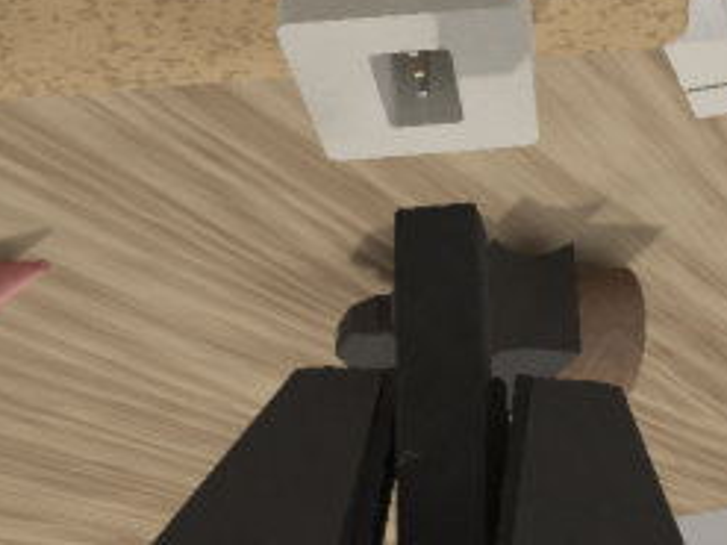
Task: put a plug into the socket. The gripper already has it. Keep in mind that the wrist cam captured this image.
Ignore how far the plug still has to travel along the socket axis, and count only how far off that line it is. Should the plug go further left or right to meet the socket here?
left

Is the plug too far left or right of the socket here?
right

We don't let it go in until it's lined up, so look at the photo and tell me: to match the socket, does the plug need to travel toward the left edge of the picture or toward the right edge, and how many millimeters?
Toward the left edge, 2.2 mm

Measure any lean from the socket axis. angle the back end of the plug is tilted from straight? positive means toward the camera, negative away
-10°

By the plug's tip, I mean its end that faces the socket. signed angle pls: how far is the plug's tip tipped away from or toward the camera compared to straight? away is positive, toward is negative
-10°

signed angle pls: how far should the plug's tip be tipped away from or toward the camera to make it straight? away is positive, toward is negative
+10°
